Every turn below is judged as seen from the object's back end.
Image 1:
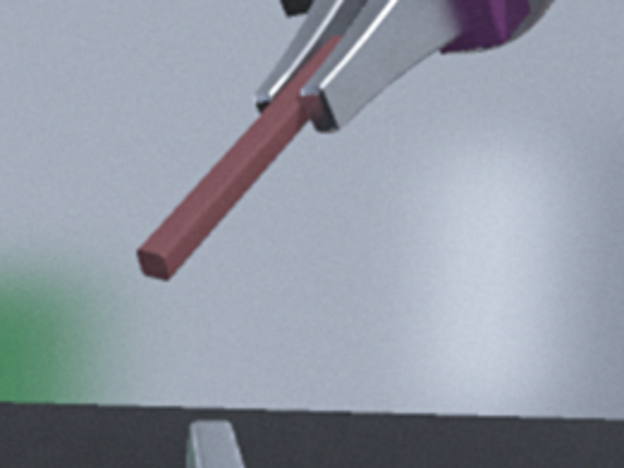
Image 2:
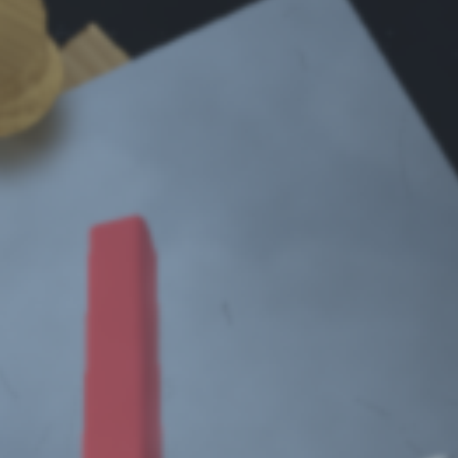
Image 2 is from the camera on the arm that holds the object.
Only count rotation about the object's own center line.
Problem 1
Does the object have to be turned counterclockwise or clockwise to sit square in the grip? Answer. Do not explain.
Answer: Clockwise
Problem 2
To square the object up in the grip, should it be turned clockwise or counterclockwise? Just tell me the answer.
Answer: Clockwise
